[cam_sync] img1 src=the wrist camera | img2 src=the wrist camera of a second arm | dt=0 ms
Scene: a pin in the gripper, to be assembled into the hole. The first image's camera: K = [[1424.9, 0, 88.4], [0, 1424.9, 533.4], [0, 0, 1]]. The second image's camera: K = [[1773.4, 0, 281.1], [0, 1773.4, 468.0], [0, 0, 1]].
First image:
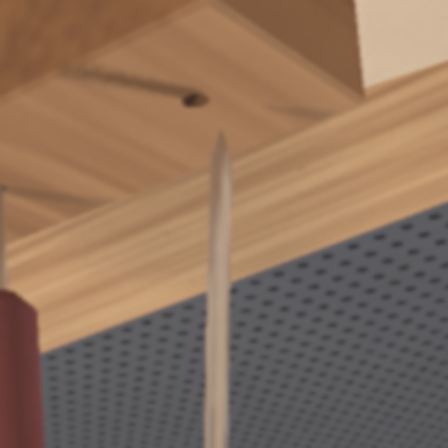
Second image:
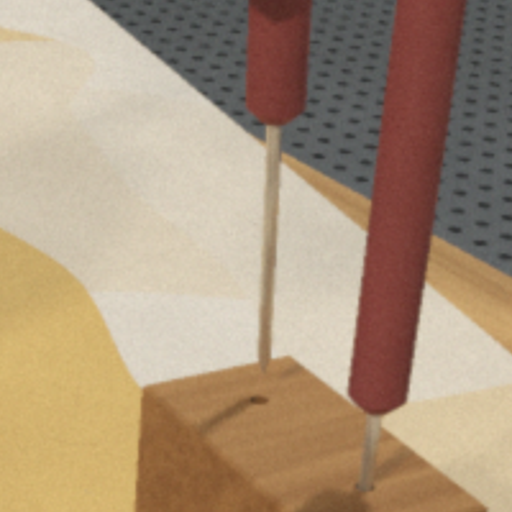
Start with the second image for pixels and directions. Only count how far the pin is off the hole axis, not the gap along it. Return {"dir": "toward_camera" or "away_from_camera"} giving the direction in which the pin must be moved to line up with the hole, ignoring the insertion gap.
{"dir": "toward_camera"}

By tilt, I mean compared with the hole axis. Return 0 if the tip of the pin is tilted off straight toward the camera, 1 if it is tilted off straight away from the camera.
1

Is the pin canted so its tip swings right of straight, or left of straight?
Right

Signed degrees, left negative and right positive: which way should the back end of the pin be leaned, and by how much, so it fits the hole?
+3°

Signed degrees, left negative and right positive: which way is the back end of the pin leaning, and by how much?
-3°
